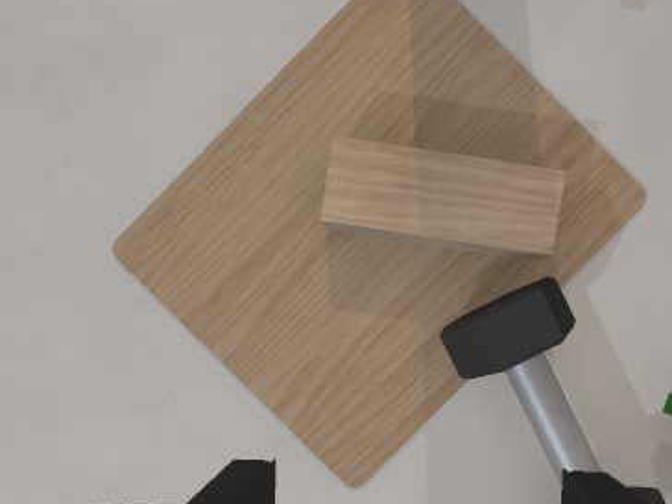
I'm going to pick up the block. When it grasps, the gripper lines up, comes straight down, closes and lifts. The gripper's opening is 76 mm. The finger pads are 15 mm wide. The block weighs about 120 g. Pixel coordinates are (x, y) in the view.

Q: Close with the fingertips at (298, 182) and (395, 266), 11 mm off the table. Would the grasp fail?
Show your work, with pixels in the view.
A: Way in: clear.
The fingers overlap it by 23 mm from their tips.
They meet a corner or a slope.
That's too steep for friction to hold.
Answer: Yes.
